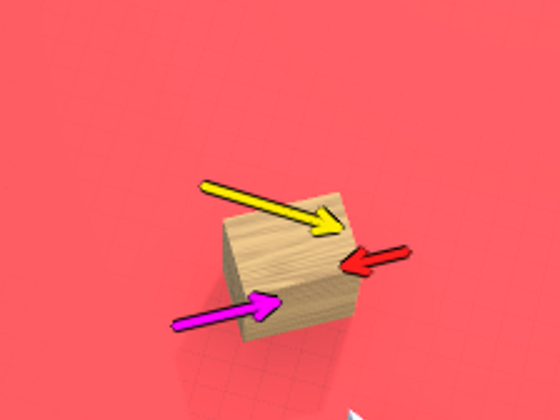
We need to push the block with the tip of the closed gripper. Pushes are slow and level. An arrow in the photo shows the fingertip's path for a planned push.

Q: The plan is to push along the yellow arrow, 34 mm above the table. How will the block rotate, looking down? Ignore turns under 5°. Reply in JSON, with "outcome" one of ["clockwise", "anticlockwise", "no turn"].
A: {"outcome": "clockwise"}
